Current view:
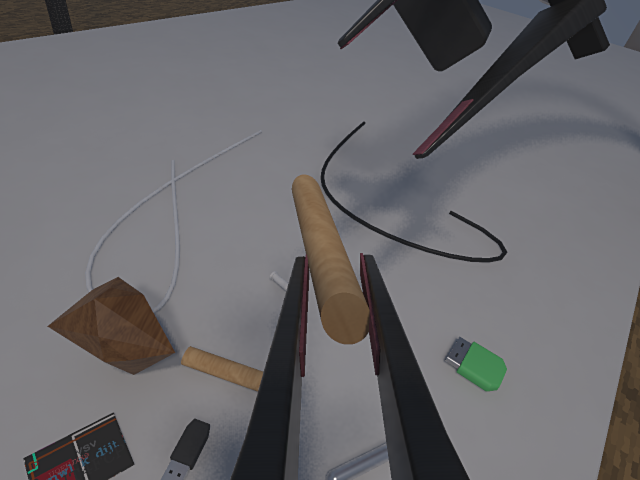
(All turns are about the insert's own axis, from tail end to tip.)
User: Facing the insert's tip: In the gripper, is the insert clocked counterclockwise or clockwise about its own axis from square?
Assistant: clockwise
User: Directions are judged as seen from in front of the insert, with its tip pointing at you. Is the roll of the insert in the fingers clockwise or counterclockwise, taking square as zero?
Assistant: clockwise
